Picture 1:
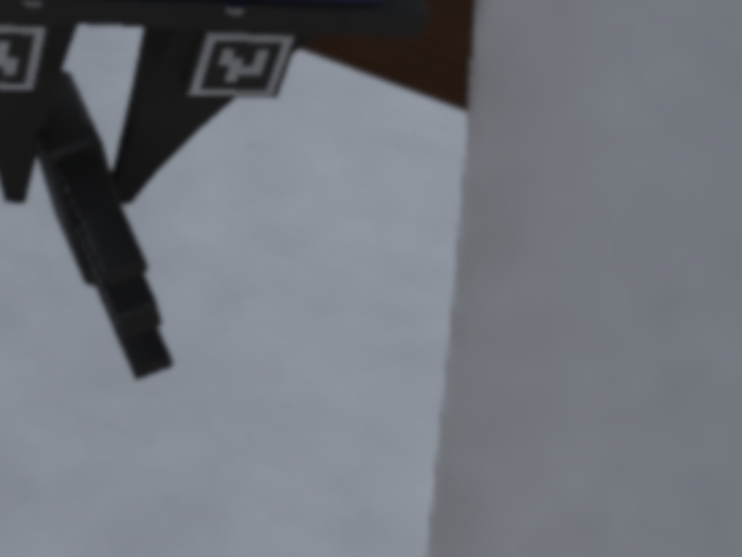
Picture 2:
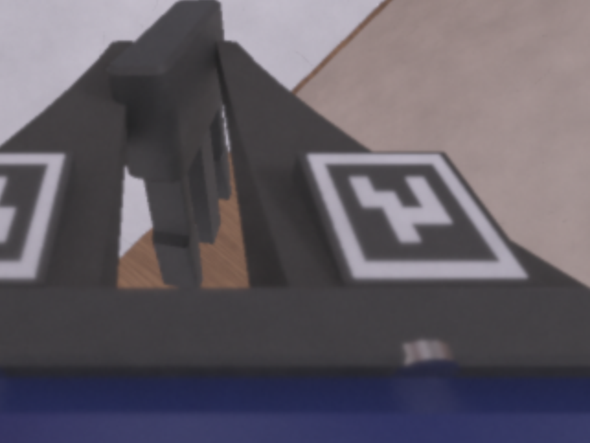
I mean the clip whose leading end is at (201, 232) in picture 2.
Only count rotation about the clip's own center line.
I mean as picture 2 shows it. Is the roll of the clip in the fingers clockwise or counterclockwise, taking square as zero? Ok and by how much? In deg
20.5 deg clockwise
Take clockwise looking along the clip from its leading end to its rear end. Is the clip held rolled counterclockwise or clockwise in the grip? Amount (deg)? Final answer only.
20.5 deg counterclockwise
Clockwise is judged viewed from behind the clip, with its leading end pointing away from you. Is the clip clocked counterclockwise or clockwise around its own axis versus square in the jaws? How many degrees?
20.5 deg clockwise
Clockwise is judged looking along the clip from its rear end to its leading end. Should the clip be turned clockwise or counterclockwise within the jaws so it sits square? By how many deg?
20.5 deg counterclockwise
